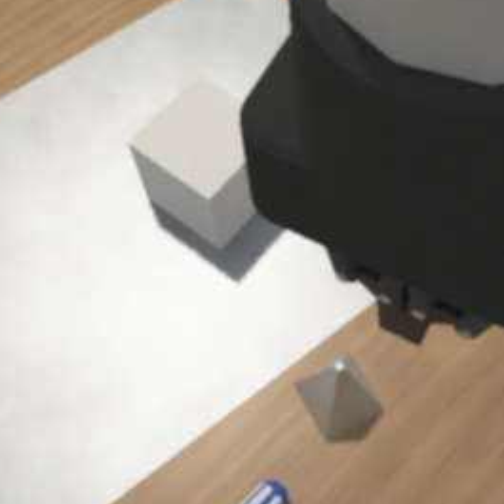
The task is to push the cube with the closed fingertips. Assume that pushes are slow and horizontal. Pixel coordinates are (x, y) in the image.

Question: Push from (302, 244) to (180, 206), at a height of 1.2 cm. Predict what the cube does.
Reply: It slides, and turns clockwise by about 55° (seen from above).
